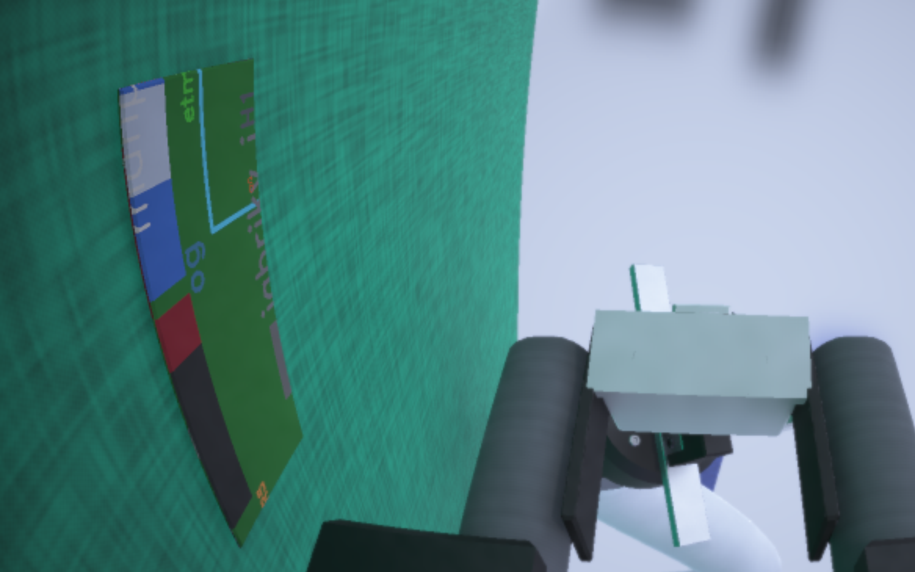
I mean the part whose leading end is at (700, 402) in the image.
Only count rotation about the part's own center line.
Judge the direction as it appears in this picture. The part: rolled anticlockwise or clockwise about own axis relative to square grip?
clockwise

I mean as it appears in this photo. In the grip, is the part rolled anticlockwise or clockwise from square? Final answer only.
clockwise
